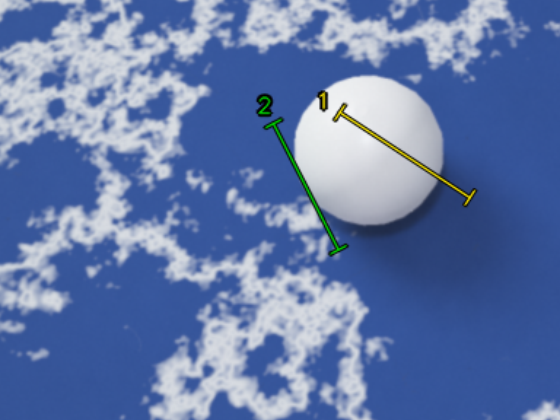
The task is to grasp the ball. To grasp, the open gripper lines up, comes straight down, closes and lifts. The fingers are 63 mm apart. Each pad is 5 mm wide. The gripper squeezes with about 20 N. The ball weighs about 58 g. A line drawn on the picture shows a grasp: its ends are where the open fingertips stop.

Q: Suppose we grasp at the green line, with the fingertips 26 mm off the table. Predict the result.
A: It slips out as the fingers close.
